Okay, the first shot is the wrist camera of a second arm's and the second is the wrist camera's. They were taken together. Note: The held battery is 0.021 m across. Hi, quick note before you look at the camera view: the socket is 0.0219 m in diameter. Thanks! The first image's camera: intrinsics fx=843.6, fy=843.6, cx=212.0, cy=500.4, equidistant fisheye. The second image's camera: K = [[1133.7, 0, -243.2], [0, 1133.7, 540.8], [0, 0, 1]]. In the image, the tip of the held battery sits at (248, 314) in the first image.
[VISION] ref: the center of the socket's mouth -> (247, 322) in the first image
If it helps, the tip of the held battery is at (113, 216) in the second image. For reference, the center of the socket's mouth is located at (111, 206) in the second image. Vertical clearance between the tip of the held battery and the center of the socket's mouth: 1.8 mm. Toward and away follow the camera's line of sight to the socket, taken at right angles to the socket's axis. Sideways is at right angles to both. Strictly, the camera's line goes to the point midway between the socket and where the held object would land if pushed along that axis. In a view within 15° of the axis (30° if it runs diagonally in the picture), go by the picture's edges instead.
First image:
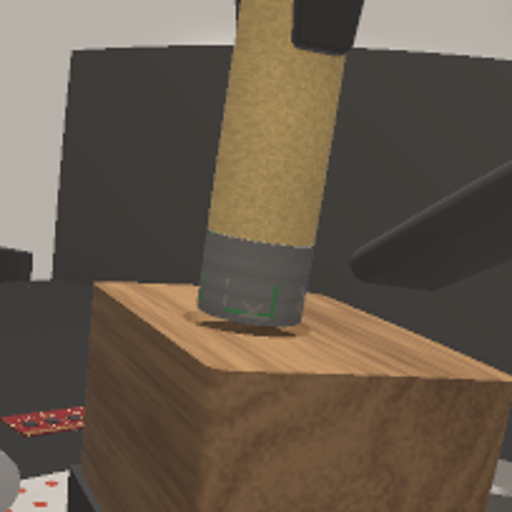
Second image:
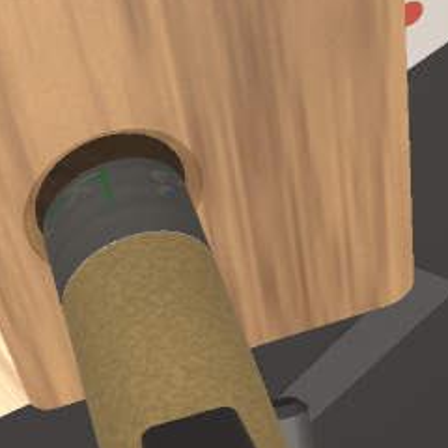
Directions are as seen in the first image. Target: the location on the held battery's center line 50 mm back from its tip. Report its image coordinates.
(287, 65)
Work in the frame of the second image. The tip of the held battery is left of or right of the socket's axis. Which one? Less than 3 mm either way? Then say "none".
none
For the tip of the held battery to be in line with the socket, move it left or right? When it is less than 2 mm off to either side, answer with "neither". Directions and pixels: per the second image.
neither
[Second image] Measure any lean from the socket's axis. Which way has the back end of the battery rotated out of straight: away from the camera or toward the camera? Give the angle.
Away from the camera, 3°
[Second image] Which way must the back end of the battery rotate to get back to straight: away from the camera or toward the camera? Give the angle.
Toward the camera, 3°
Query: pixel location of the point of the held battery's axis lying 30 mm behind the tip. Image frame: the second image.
(162, 364)
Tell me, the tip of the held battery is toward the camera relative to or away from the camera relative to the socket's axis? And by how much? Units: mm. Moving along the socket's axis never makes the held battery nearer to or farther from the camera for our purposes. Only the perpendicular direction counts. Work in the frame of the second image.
away, 0.4 mm
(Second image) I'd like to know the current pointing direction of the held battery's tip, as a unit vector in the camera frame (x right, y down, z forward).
[-0.03, -0.82, 0.58]
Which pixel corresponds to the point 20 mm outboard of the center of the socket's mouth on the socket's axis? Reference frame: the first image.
(259, 224)
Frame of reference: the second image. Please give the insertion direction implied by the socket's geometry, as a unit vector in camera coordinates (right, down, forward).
[0.00, -0.79, 0.61]
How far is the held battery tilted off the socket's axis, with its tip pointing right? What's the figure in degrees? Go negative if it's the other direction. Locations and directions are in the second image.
-1
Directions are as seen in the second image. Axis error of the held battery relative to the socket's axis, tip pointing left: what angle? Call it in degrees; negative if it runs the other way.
1
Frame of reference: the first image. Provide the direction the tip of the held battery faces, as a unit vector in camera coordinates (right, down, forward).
[-0.14, 0.90, 0.42]
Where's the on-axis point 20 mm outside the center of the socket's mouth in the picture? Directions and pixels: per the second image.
(139, 295)
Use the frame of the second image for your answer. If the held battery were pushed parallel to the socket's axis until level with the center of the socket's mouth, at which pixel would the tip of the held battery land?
(111, 208)
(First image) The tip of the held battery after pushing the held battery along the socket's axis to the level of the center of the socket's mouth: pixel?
(247, 323)
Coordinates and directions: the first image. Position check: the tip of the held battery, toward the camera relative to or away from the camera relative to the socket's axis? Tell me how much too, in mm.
toward, 0.4 mm
